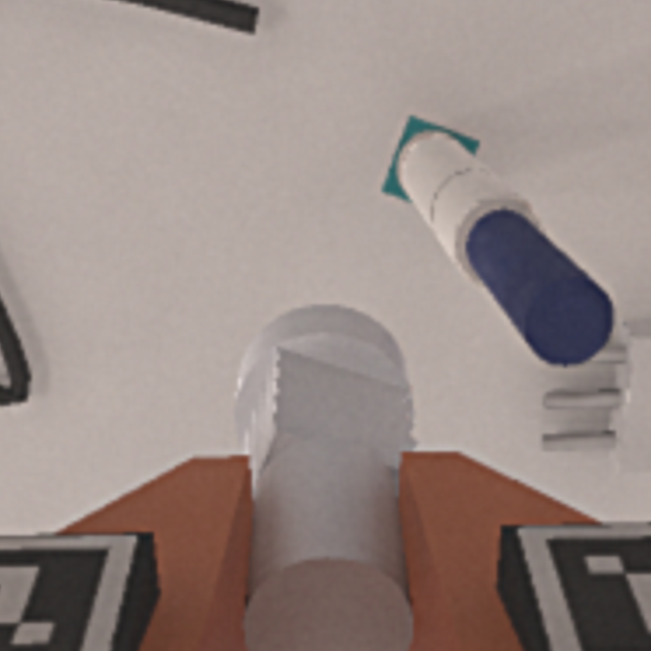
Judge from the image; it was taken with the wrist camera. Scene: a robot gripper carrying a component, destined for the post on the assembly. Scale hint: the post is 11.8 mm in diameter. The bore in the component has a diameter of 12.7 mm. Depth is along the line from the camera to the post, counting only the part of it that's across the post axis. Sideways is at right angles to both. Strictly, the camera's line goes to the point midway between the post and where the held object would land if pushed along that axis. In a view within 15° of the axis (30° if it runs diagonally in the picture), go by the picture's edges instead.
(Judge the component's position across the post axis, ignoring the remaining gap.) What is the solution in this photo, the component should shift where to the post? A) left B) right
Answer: B

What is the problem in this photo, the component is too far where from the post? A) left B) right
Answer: A

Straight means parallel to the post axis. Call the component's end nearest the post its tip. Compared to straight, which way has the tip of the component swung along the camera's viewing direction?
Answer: Toward the camera

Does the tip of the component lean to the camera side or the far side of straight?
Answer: It leans to the camera side, by 4°.

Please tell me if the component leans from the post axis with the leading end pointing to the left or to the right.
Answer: right

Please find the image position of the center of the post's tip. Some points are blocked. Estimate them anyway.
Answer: (573, 326)

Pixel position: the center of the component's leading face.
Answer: (323, 385)

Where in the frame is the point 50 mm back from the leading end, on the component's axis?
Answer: (327, 607)

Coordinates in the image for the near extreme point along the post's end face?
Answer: (561, 300)

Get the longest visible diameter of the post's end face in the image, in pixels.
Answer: 63 px

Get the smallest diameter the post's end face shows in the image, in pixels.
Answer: 56 px

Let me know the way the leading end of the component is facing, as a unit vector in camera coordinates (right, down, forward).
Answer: [0.01, -0.55, 0.83]

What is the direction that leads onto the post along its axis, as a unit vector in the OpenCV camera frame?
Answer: [-0.03, -0.47, 0.88]

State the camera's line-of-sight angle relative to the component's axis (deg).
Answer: 24°

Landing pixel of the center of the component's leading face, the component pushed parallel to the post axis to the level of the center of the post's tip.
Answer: (322, 378)

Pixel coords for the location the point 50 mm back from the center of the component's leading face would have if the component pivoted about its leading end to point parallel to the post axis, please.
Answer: (350, 559)
